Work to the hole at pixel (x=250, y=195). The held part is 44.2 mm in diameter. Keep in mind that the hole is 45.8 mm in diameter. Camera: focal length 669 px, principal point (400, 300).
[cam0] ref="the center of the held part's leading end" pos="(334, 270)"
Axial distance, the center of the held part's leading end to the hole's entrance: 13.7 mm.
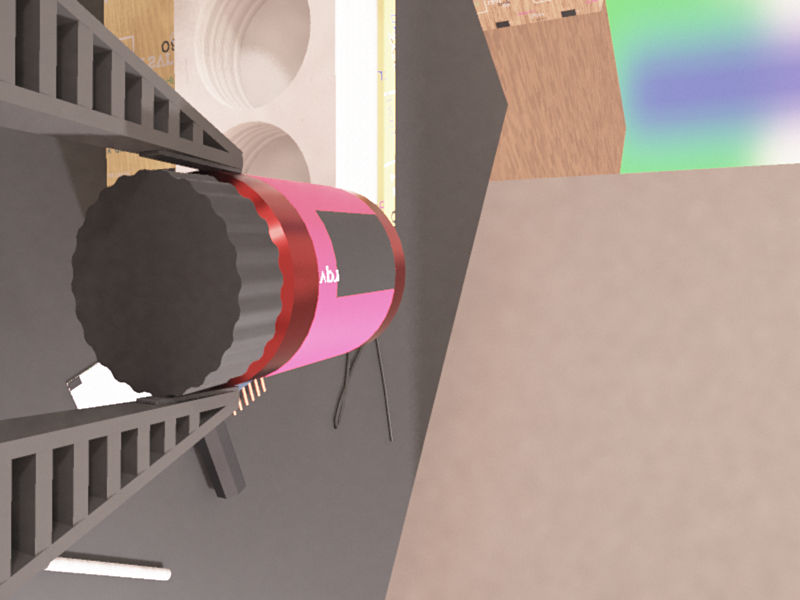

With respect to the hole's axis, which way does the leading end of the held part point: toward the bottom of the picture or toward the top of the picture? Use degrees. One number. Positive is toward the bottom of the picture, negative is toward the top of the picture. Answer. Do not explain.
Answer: -2
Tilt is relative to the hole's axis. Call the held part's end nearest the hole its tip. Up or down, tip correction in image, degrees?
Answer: Down 2°
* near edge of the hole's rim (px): (311, 198)
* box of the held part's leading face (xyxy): [274, 195, 401, 343]
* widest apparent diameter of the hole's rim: 147 px
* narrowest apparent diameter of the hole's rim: 114 px
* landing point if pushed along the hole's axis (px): (360, 270)
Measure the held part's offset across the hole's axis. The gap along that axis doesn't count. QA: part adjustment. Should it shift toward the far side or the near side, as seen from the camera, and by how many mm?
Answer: Far side, 41.8 mm
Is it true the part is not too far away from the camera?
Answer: Yes
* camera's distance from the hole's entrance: 21.8 cm
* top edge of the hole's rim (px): (255, 121)
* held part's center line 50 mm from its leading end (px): (207, 280)
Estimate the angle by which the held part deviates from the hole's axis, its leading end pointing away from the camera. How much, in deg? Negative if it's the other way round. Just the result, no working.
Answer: 1
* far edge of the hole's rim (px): (196, 191)
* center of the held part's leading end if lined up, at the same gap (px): (220, 190)
